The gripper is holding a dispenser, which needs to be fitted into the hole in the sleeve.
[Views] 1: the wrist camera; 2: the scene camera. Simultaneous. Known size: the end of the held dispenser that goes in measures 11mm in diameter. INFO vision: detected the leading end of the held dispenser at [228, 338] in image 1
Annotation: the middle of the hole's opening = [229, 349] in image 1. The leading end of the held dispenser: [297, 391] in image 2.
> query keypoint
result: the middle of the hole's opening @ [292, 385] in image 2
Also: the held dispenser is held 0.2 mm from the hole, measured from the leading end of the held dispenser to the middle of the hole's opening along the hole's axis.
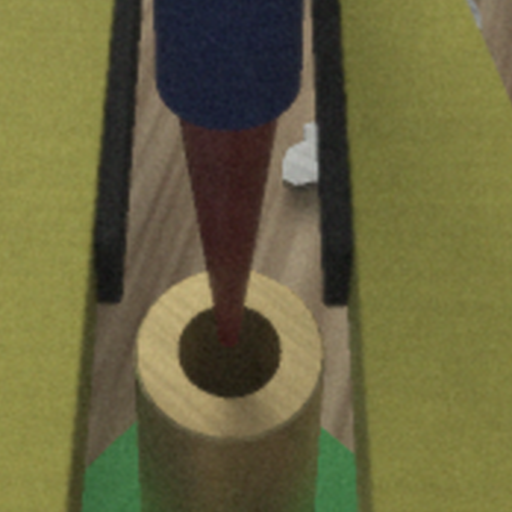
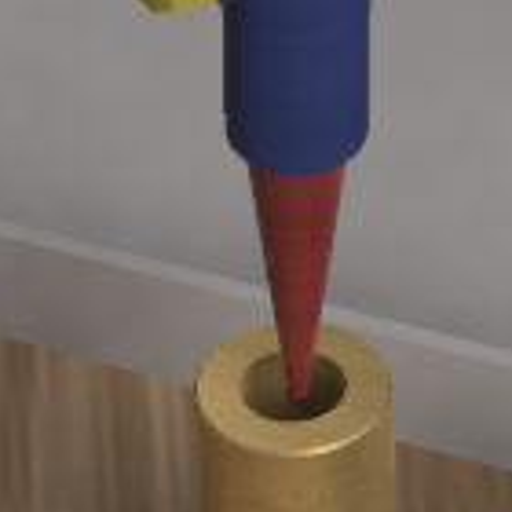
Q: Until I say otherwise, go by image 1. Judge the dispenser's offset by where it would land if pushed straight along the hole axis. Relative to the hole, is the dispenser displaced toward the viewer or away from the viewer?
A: Away from the viewer
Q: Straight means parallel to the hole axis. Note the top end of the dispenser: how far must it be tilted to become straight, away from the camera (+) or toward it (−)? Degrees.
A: -5°
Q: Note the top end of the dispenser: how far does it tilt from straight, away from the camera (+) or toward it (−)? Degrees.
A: 5°
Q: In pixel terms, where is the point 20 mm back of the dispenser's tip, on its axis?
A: [228, 209]
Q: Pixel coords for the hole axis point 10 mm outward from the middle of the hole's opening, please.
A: [230, 294]
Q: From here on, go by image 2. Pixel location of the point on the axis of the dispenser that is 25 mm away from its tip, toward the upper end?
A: [297, 221]
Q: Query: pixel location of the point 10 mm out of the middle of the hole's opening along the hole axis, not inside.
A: [288, 314]
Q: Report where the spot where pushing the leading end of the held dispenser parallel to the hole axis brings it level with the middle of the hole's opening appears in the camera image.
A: [297, 392]
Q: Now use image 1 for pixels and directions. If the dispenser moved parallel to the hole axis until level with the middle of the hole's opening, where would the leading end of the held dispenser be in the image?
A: [228, 339]
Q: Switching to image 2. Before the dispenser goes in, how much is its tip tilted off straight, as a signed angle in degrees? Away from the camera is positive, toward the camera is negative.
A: +4°
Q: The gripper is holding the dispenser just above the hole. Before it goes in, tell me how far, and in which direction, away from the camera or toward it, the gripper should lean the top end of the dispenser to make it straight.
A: 4 degrees, away from the camera
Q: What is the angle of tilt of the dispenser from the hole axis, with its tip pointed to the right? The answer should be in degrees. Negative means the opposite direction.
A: -2
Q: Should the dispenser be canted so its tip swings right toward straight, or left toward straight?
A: Right
